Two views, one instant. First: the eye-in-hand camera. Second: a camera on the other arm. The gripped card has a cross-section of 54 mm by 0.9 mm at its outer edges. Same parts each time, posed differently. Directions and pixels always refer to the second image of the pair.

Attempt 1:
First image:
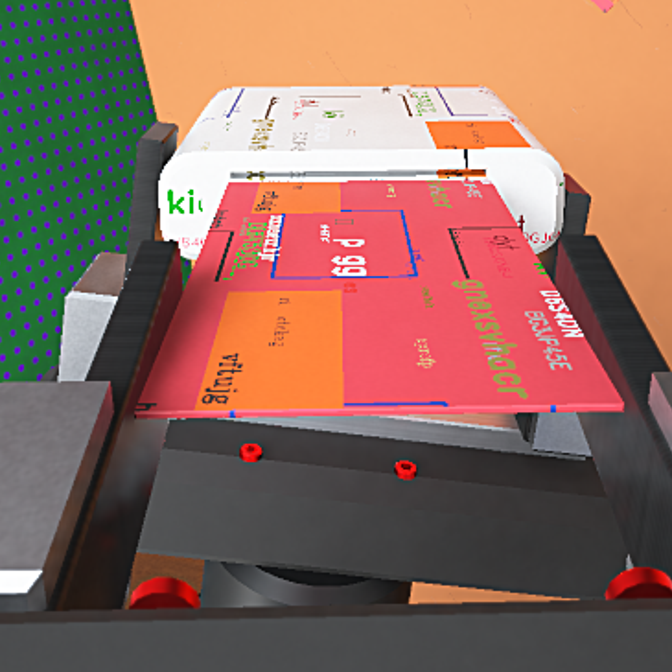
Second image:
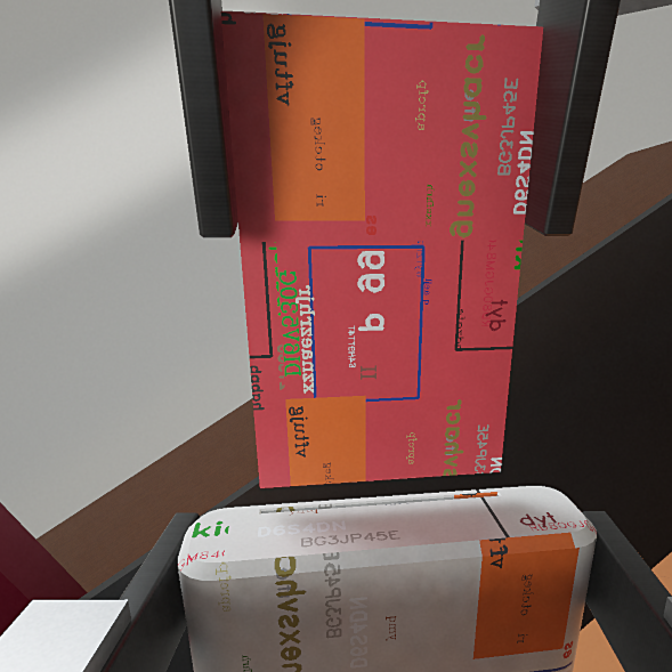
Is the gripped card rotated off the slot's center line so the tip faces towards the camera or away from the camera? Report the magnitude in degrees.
0°

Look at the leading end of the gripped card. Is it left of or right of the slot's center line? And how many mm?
0.0 mm

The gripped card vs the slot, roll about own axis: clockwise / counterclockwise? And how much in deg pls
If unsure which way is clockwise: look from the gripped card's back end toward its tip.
0°
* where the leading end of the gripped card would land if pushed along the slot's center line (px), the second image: (383, 502)
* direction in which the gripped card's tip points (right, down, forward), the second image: [0.00, 0.93, 0.36]

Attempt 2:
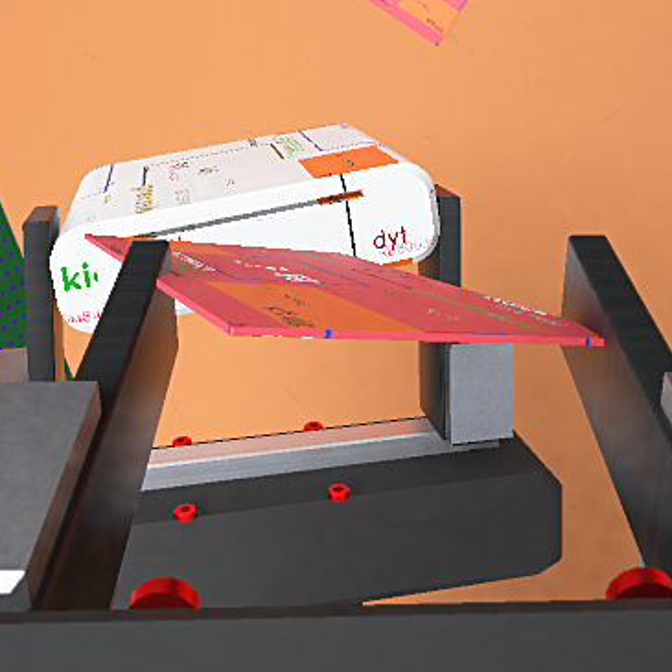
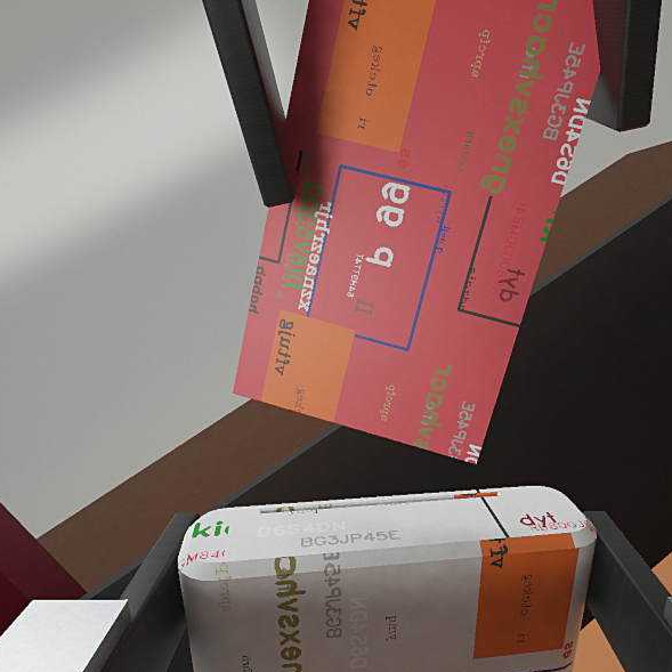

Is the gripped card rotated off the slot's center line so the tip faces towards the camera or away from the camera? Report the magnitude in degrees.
towards, 7°

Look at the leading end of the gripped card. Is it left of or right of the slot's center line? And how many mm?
left, 6.9 mm

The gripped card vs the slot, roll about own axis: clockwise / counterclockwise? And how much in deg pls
clockwise, 19°
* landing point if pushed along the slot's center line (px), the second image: (352, 504)
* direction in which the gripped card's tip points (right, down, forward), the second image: [-0.25, 0.94, 0.24]

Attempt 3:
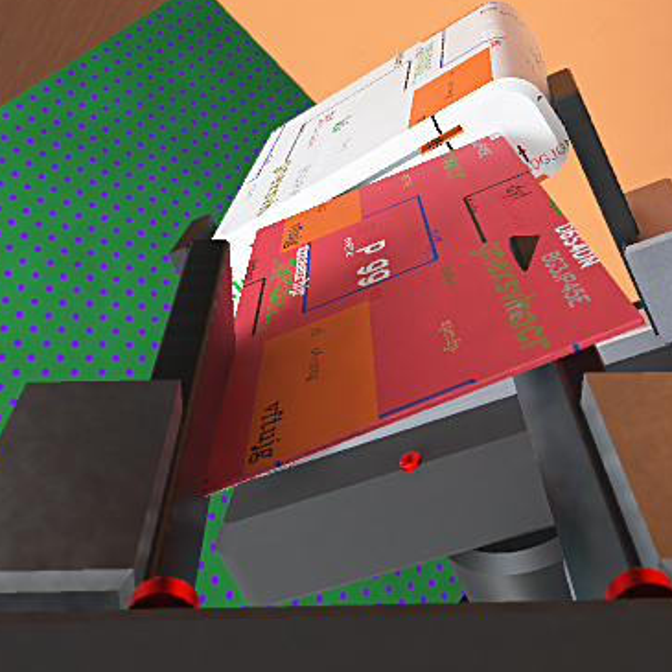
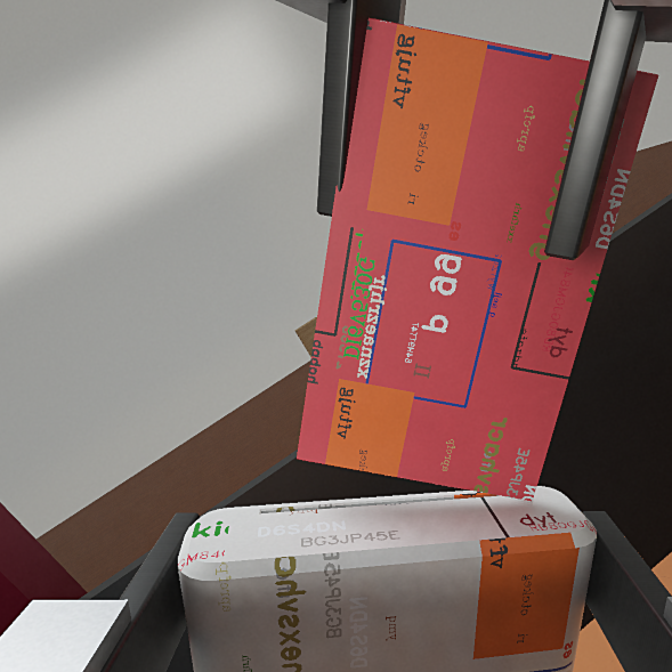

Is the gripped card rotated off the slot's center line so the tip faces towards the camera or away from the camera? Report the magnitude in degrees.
towards, 4°

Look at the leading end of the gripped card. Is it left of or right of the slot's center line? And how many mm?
right, 7.0 mm

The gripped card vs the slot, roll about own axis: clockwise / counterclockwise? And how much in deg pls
clockwise, 11°
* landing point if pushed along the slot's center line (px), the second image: (414, 499)
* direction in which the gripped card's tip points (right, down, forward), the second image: [-0.18, 0.94, 0.30]

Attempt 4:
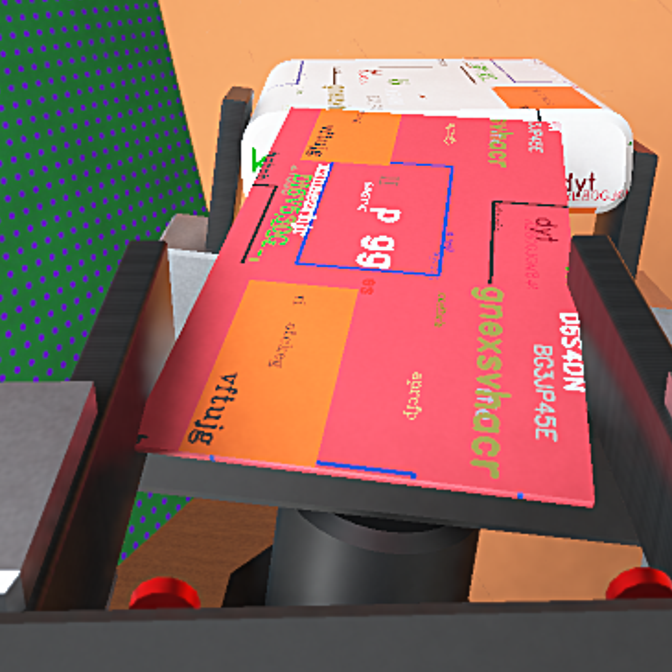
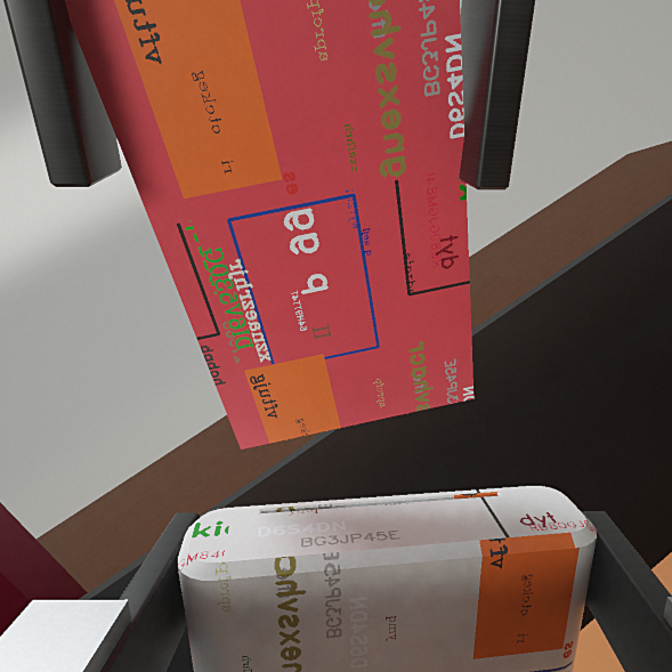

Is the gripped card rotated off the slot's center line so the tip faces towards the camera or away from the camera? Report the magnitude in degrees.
away, 17°

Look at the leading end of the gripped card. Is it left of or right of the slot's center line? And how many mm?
left, 5.7 mm

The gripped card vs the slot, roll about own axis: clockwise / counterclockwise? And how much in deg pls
0°
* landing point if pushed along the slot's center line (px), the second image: (358, 487)
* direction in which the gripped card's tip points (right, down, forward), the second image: [0.14, 0.77, 0.62]

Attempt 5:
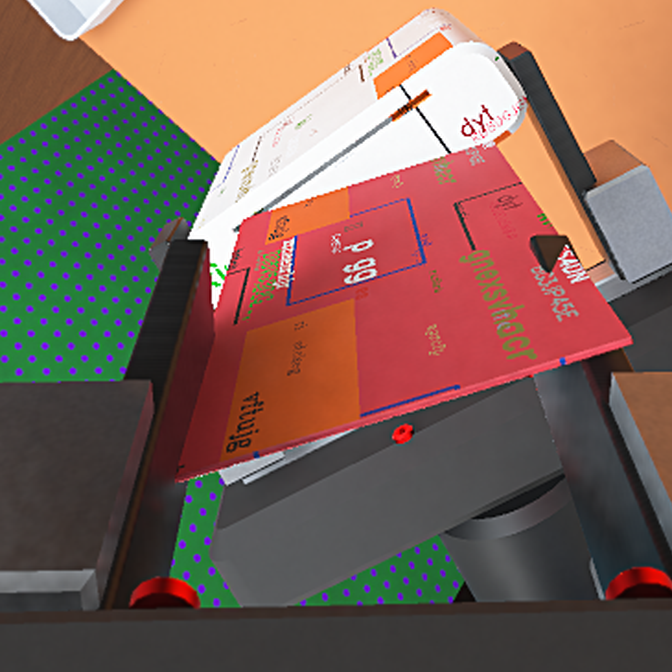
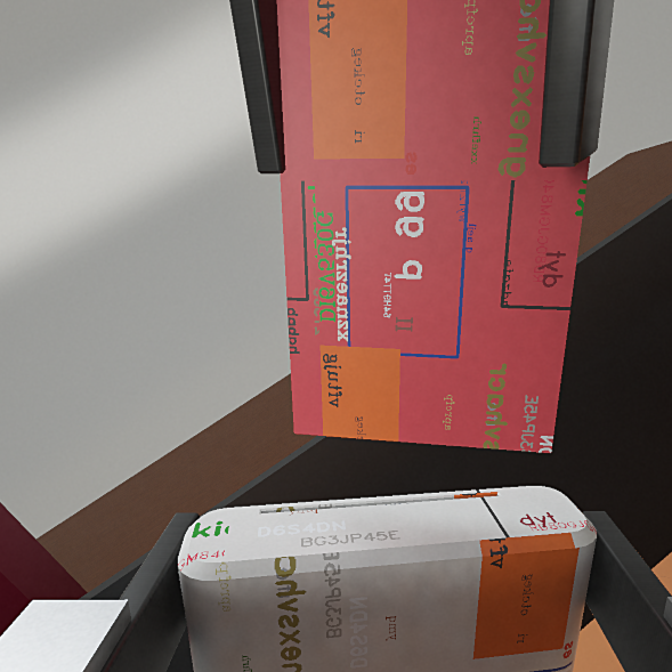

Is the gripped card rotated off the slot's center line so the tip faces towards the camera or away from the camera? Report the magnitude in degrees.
0°

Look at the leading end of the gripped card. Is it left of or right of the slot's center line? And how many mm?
right, 7.2 mm

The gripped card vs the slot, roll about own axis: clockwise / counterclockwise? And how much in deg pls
clockwise, 19°
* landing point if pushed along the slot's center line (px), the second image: (415, 509)
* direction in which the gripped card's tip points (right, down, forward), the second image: [0.00, 0.93, 0.36]
